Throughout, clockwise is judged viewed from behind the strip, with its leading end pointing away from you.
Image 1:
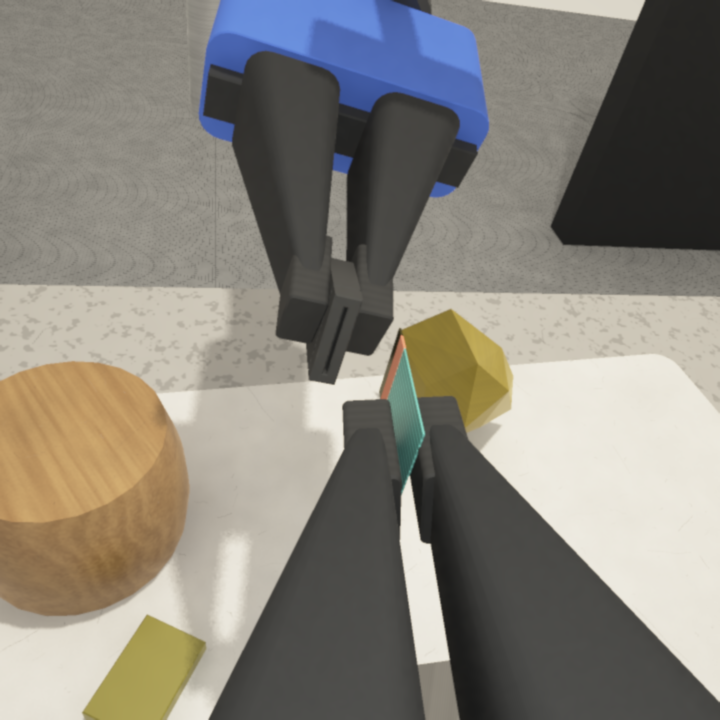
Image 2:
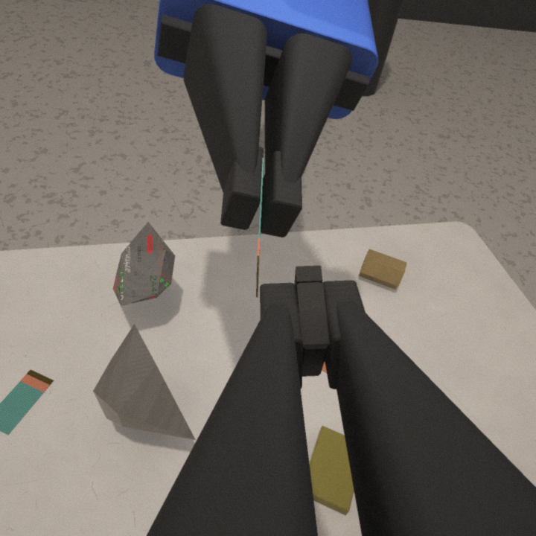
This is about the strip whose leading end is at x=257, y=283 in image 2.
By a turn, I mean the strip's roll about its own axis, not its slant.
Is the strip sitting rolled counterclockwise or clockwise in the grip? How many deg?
Clockwise, 15.2°
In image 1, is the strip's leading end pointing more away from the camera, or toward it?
Away
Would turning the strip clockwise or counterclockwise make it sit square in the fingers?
Counterclockwise
